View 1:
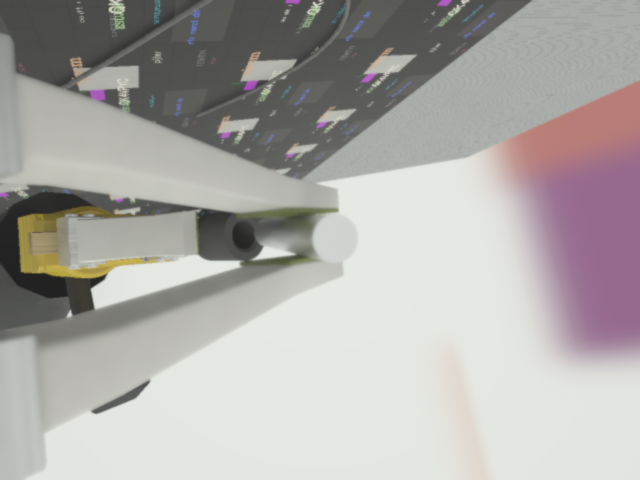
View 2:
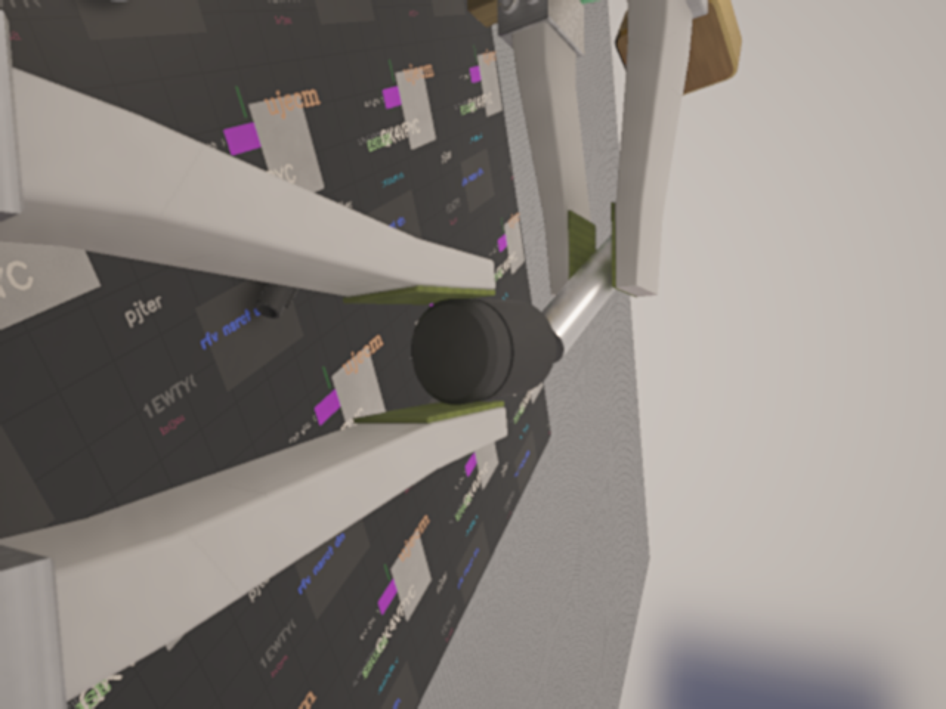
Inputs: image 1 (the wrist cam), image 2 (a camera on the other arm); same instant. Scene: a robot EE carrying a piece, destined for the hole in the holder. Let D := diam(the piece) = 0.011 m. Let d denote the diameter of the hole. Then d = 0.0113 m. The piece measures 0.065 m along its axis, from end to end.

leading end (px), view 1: (269, 232)
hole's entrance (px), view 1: (245, 234)
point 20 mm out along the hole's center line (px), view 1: (280, 232)
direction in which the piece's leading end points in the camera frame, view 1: [-0.34, -0.04, 0.94]
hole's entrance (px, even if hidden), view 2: (514, 347)
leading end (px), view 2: (542, 344)
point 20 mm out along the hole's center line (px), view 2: (556, 343)
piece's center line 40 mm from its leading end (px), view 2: (603, 271)
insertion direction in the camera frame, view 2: [-0.57, 0.05, -0.82]
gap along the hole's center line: 14 mm
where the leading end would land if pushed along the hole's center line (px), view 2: (512, 346)
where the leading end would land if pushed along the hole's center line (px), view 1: (245, 233)
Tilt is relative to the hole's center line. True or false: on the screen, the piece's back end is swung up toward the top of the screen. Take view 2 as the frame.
True
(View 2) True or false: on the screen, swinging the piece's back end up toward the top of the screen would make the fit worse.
True
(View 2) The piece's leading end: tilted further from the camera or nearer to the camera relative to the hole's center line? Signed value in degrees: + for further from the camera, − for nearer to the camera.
3
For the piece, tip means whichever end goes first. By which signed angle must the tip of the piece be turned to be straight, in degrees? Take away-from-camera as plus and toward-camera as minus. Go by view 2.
-3°
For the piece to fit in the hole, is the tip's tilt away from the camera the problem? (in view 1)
Yes
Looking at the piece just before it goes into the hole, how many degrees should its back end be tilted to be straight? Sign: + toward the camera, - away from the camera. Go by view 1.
-28°
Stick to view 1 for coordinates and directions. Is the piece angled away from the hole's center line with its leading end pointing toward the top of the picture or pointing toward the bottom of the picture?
up
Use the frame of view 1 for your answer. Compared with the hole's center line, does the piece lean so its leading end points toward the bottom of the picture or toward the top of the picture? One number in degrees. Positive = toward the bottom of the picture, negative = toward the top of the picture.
-2
